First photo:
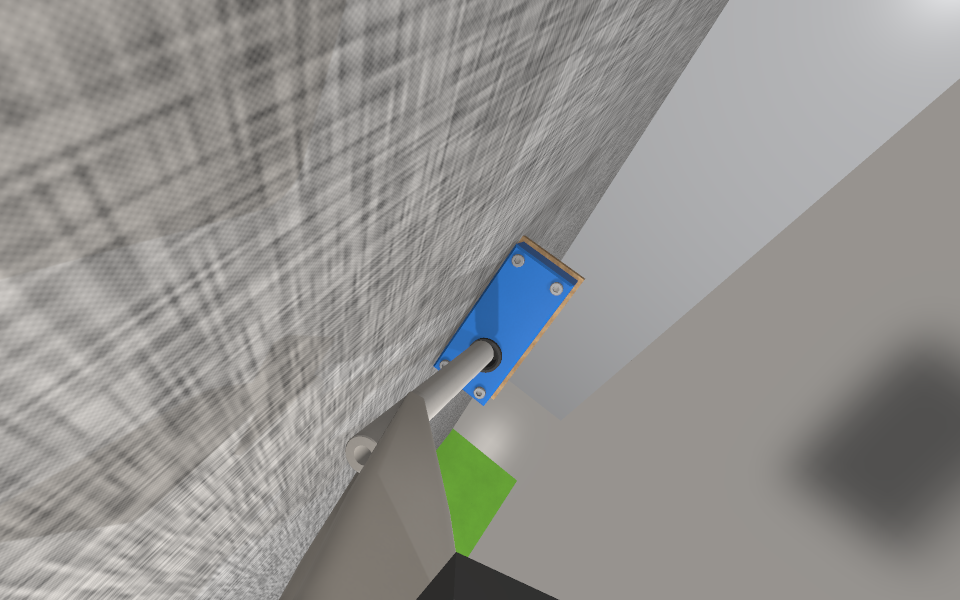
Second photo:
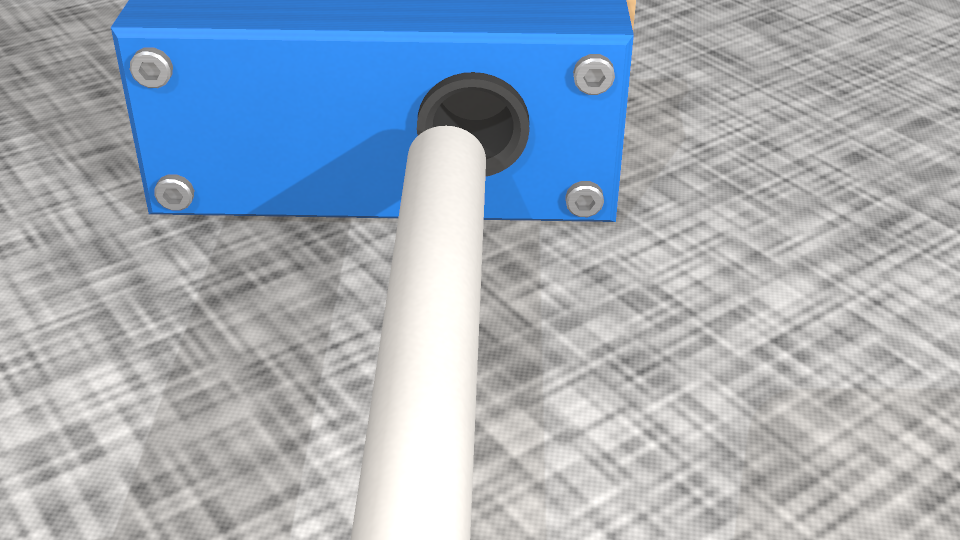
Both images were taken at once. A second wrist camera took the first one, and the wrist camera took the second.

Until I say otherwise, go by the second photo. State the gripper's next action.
Move the held object 3.6 mm right and 1.4 mm toward the camera. Then push it straight in.
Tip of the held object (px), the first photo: [481, 352]
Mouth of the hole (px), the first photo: [484, 355]
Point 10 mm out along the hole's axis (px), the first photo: [477, 361]
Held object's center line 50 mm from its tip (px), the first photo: [442, 387]
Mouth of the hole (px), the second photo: [472, 130]
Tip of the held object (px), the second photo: [446, 160]
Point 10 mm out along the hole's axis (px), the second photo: [471, 164]
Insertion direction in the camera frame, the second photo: [0.02, -0.60, 0.80]
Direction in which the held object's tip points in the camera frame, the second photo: [0.03, -0.60, 0.80]
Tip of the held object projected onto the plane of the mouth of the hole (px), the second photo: [448, 136]
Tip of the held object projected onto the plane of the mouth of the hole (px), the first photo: [486, 348]
